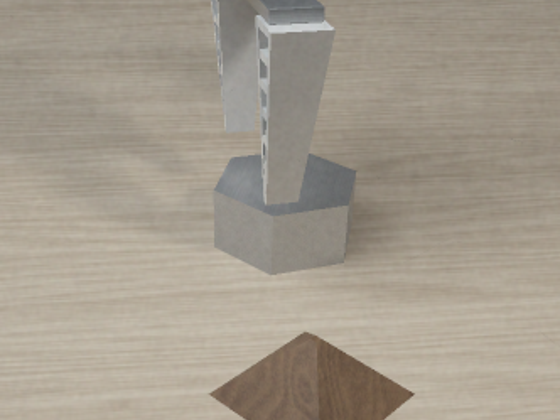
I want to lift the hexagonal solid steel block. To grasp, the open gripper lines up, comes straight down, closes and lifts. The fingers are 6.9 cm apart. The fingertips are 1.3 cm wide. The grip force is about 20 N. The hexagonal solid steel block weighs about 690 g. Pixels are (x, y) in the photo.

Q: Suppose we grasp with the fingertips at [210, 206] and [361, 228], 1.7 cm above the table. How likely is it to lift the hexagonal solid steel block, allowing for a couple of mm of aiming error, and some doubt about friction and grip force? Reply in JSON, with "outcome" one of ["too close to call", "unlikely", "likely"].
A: {"outcome": "likely"}
